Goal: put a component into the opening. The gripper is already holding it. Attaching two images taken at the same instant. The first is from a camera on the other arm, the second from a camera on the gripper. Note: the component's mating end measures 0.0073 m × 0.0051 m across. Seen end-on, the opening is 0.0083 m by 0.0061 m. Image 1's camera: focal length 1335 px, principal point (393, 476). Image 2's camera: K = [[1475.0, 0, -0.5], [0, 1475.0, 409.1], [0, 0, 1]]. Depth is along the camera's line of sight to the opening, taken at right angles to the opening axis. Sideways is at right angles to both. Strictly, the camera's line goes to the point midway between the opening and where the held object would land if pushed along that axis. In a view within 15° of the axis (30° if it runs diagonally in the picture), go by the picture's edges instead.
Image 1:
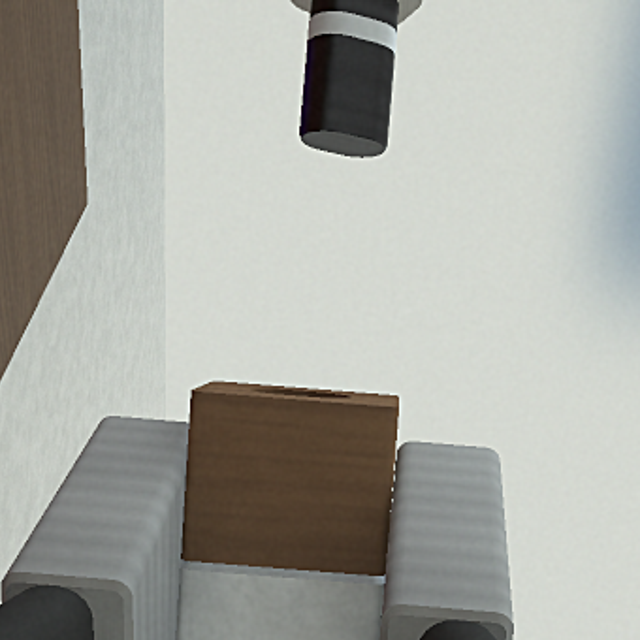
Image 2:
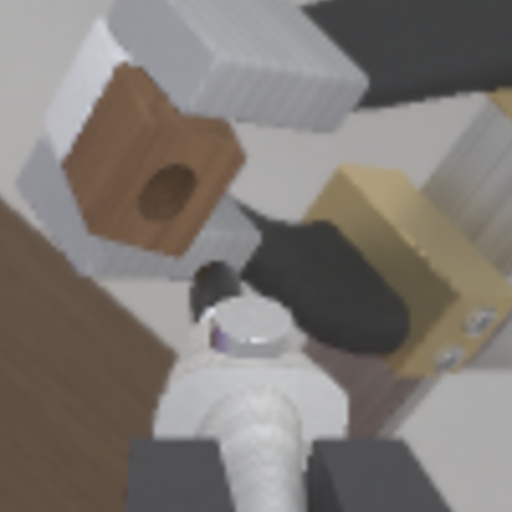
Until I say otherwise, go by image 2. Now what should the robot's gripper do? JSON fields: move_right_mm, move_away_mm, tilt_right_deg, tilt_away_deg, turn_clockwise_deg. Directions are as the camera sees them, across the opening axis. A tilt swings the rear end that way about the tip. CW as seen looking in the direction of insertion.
{"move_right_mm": -0.3, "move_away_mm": 2.5, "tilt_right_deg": 8, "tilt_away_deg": 10, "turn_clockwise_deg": 23}
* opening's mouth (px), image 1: (300, 393)
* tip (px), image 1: (343, 144)
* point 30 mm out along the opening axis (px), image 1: (327, 11)
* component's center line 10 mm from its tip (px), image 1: (353, 25)
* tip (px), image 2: (214, 288)
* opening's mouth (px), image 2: (166, 194)
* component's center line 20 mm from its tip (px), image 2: (237, 408)
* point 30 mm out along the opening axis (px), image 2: (247, 367)
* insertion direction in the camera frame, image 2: [-0.20, -0.69, 0.70]
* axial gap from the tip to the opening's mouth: 20.1 mm
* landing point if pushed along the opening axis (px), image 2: (162, 177)
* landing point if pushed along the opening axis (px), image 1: (324, 393)

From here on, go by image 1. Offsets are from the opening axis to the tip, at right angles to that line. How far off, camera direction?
1.6 mm too far from the camera.

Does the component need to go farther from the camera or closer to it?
Closer to the camera, by 1.6 mm.
